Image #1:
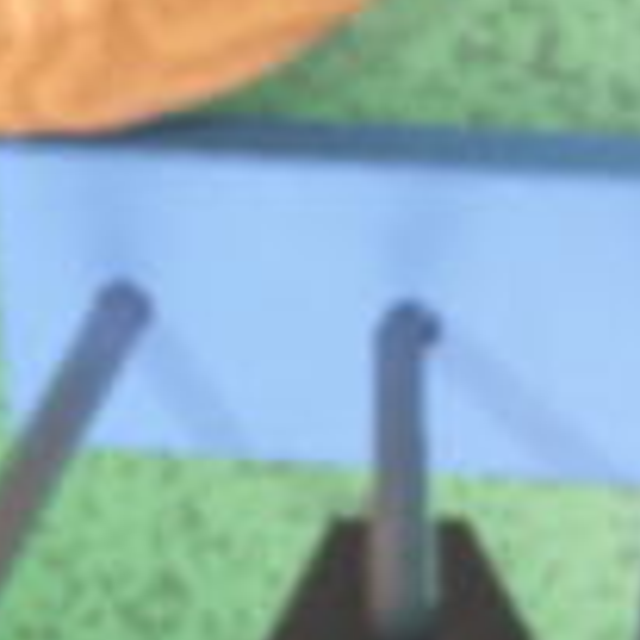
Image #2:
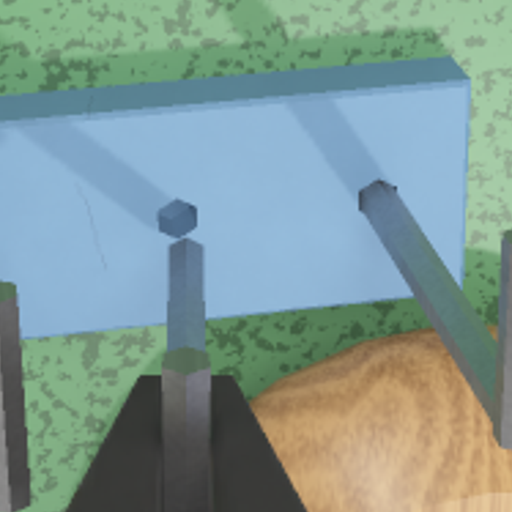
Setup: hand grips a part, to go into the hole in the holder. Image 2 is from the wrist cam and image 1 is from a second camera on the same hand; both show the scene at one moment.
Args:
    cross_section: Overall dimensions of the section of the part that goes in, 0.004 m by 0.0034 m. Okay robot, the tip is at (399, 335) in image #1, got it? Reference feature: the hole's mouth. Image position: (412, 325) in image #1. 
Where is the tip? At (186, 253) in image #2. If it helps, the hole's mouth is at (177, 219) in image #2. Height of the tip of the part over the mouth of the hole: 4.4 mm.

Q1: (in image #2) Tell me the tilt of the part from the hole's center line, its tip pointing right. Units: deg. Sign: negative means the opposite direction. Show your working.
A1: Tip at (186, 253)
30 mm back along its center line: (186, 422)
If it were straight, that would be at (248, 412)
The difference has a component of 61.0 px left
At about 11.9 px/mm, that's 61.0 / 11.9 = 5.1 mm
Its back end leans asin(5.1 / 30) = 10° that way, so its tip points right
=> 10
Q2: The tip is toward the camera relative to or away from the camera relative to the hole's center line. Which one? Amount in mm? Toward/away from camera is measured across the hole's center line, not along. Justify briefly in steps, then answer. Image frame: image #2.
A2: Image #2: tip at (186, 253), hole at (177, 219)
Image #1: tip at (399, 335), hole at (412, 325)
Let g be the gap along the axis, d the offset away from image #2's camera, and s the offset to the right in image #2
s ≈ -0.5 mm
In image #2 it looks 3.5 mm out along the axis: 0.46 g + 0.89 d = 3.5
In image #1 it looks 0.9 mm out along the axis: 0.51 g - 0.7 d + 0.51 s = 0.9
Solving: g = 4.5 mm, d = 1.6 mm
=> Away, 1.6 mm
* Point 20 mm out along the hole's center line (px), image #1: (358, 476)
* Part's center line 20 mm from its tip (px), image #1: (399, 488)
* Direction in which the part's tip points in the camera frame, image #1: [0.00, -0.41, 0.91]
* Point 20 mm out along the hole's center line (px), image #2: (214, 313)
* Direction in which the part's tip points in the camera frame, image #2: [0.00, -0.41, 0.91]
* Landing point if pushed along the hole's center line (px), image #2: (178, 233)
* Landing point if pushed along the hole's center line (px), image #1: (410, 304)
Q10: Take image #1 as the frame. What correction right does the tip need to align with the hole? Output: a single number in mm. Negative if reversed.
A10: 0.6
